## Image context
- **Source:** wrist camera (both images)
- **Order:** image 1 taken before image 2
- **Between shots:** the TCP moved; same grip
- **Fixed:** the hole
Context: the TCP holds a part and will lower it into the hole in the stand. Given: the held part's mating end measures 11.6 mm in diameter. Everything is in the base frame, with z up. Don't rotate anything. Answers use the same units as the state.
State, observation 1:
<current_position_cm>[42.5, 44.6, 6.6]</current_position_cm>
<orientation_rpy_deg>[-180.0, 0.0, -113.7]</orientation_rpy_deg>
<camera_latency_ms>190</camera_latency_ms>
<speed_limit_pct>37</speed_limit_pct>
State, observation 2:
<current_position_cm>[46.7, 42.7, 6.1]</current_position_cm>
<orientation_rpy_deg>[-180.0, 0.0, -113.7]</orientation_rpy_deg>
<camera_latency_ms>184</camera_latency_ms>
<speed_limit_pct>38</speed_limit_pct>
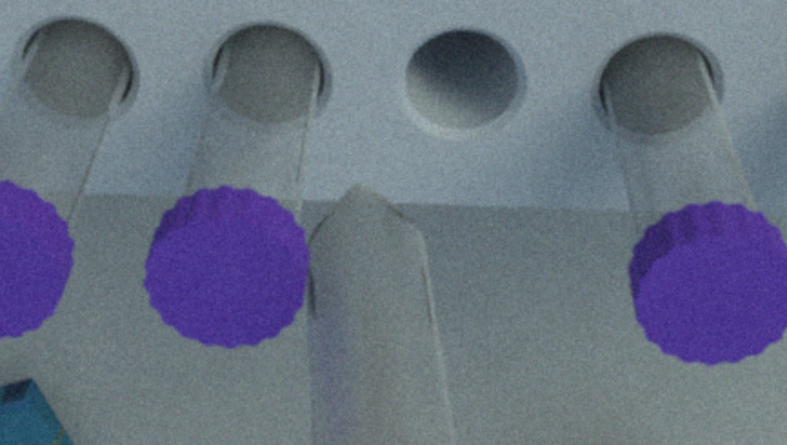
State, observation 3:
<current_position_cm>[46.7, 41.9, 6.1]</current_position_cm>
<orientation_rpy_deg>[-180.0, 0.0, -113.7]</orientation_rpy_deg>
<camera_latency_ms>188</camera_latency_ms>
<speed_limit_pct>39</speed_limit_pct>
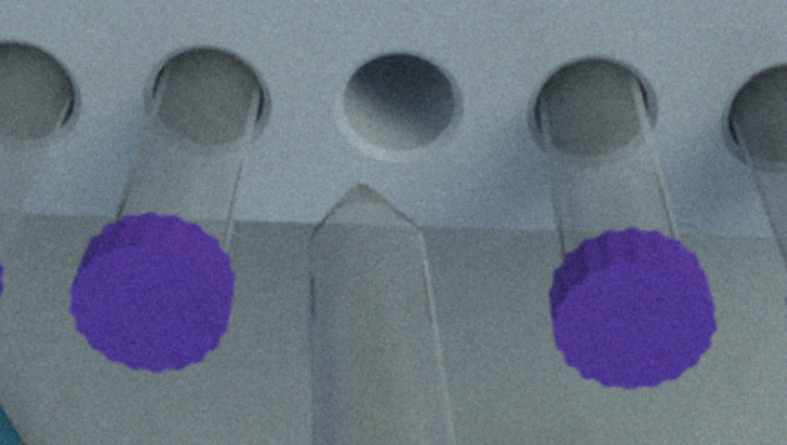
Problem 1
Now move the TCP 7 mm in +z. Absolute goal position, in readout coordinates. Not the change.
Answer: [46.7, 41.9, 6.8]

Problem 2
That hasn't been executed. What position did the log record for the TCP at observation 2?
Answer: [46.7, 42.7, 6.1]

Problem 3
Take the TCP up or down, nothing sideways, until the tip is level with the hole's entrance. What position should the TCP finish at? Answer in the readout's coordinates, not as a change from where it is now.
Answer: [46.7, 41.9, 4.5]
